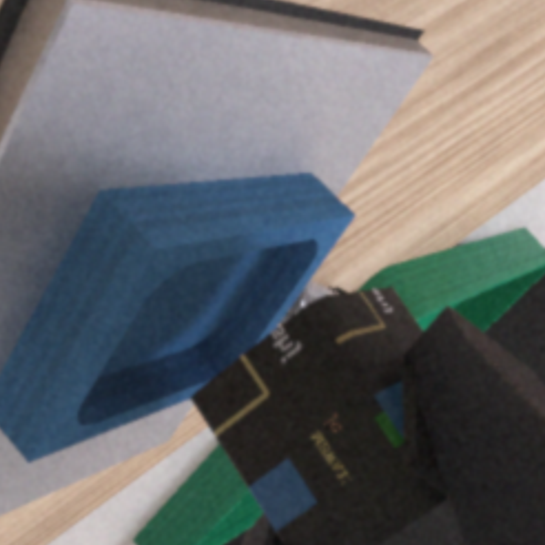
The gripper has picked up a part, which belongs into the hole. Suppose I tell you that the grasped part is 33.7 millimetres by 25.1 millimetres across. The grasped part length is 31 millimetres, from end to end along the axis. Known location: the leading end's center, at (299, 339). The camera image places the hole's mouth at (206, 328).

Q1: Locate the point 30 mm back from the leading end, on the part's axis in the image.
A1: (412, 507)
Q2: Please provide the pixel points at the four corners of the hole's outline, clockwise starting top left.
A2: (164, 268), (331, 235), (236, 369), (61, 436)
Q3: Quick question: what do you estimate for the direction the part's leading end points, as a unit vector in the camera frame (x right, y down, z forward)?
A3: [-0.56, -0.81, 0.14]
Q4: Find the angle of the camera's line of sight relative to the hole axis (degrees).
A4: 70 degrees
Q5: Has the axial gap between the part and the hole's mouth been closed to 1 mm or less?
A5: No
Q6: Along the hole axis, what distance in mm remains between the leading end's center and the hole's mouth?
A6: 11.6 mm
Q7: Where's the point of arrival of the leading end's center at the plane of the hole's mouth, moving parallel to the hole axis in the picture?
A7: (248, 287)
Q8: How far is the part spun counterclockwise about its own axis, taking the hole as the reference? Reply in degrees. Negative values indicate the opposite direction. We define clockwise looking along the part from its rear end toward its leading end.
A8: -11
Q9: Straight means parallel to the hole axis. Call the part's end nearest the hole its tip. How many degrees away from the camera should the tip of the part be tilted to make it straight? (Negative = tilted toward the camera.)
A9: 7°
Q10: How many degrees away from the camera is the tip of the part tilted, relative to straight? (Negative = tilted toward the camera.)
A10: -7°
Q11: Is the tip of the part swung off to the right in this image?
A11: Yes.
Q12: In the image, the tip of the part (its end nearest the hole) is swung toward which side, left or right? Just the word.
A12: right
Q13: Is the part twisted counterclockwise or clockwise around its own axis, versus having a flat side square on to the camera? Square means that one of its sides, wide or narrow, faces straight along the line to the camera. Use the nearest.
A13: Counterclockwise
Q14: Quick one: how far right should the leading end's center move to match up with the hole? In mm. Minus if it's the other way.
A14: -8.9
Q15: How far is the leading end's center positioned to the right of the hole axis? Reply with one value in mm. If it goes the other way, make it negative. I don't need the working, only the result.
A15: 8.9
